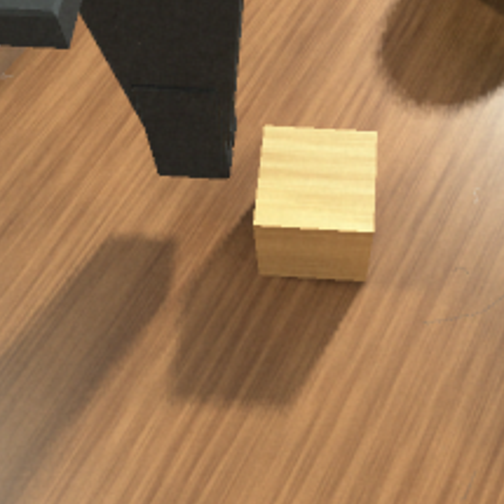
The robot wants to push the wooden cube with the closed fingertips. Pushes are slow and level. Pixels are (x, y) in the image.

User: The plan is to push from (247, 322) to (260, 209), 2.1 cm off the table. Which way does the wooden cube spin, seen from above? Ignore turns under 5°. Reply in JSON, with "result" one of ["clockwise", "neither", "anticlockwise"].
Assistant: {"result": "clockwise"}
